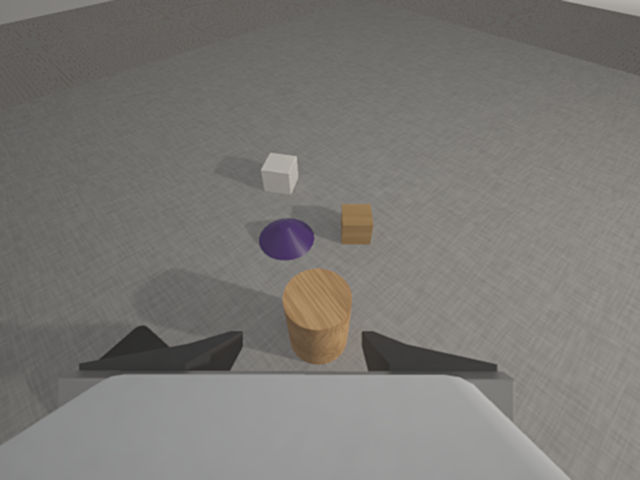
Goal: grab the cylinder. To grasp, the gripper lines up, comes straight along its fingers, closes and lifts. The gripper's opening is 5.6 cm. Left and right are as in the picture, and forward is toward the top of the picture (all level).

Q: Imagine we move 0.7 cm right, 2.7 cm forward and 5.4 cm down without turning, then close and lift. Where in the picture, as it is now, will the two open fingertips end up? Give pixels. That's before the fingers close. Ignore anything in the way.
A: (274, 332) and (361, 332)

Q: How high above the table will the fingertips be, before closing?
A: 1.5 cm

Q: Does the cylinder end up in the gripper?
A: Yes

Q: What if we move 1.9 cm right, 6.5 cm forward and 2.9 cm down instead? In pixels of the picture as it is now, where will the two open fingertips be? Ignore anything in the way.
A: (294, 262) and (379, 262)

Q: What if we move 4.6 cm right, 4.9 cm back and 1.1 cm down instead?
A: (343, 465) and (483, 466)

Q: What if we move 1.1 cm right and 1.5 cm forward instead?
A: (269, 310) and (381, 310)
